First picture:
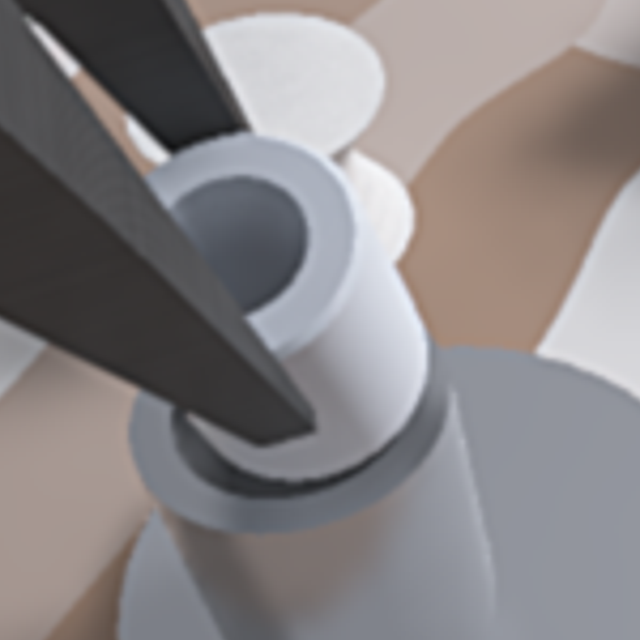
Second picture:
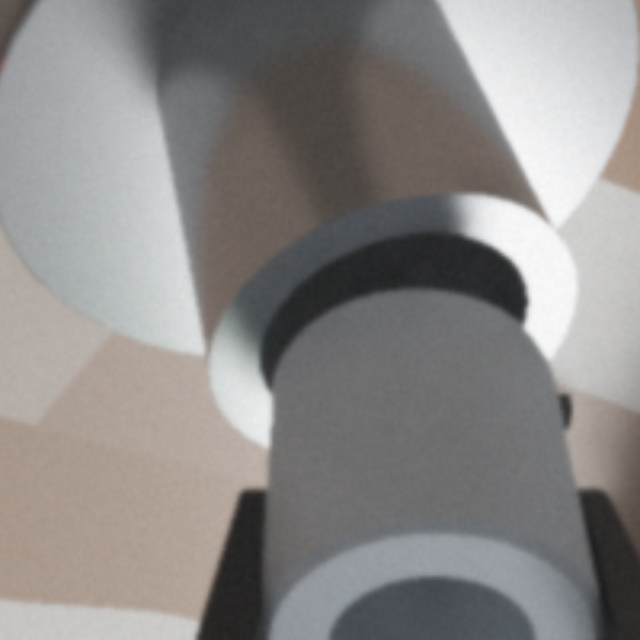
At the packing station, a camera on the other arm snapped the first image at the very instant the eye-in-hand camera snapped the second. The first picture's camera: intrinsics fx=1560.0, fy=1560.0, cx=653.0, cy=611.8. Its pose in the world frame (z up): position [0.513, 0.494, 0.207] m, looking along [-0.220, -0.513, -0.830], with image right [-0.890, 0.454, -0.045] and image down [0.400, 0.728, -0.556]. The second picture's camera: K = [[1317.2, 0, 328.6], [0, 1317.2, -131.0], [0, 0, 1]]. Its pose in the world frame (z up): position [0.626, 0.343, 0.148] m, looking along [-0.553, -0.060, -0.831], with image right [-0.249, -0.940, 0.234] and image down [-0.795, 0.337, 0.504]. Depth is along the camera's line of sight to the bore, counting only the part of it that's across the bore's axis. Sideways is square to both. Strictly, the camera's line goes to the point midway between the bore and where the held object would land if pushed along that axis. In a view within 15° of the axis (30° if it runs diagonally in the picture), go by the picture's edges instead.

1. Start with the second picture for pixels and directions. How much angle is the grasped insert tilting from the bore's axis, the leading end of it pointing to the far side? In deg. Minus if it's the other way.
10.0
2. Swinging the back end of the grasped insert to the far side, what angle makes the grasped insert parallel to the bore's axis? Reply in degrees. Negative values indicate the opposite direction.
10.0
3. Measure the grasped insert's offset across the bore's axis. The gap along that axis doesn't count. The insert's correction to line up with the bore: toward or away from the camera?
Toward
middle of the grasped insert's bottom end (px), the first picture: [308, 368]
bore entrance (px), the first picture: [290, 405]
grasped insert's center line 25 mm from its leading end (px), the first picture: [240, 266]
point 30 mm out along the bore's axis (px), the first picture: [229, 234]
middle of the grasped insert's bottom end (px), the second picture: [413, 399]
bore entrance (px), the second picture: [397, 335]
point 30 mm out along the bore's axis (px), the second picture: [485, 589]
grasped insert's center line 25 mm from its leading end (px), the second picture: [428, 607]
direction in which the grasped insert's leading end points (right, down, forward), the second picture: [0.00, -0.41, 0.91]
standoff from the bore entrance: 5.8 mm
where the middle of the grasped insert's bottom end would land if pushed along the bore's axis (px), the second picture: [398, 357]
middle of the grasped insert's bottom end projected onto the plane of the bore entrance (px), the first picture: [318, 398]
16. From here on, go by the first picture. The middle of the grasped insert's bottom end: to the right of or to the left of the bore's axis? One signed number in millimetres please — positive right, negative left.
3.8
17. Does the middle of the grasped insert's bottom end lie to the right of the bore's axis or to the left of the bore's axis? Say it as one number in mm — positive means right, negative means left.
3.8
